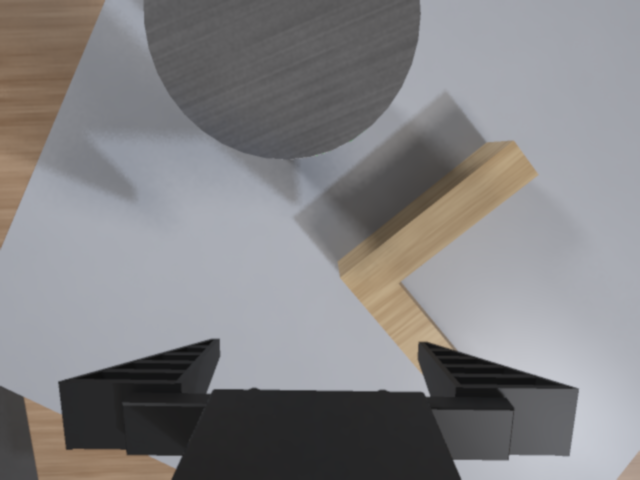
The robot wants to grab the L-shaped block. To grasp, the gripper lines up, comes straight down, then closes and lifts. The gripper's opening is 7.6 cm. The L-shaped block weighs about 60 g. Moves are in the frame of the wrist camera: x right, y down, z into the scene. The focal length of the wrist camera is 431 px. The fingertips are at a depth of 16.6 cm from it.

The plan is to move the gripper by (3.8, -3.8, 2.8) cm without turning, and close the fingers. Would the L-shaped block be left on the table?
Yes

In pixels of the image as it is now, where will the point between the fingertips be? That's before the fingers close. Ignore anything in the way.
(403, 249)

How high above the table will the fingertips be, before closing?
3.4 cm

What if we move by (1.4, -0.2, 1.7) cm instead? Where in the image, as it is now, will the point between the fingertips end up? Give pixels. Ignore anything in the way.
(352, 333)

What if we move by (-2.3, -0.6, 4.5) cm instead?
(271, 313)

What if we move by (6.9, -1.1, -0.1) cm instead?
(498, 321)
